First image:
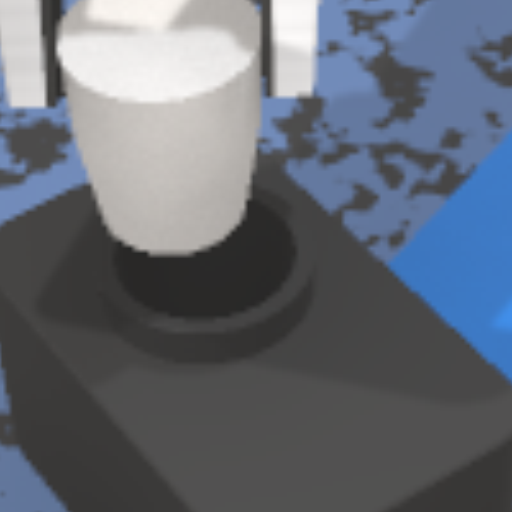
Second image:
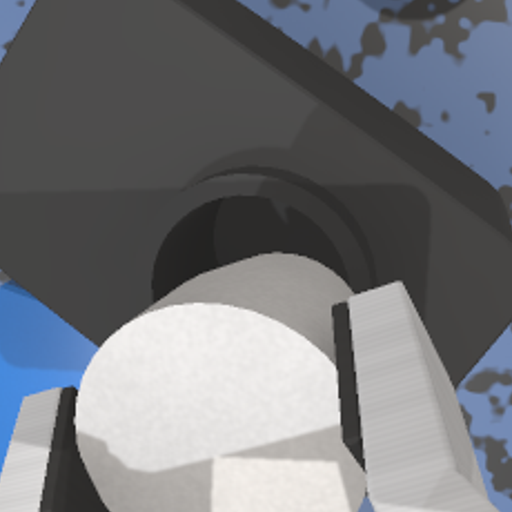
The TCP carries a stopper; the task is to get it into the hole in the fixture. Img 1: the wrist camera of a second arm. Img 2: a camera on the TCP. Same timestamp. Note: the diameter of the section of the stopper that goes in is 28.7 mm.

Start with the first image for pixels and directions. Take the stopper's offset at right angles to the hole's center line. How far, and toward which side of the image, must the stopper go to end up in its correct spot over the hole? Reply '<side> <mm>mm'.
right 4mm
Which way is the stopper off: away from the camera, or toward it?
away
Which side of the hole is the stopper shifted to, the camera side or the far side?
The far side, 6 mm.
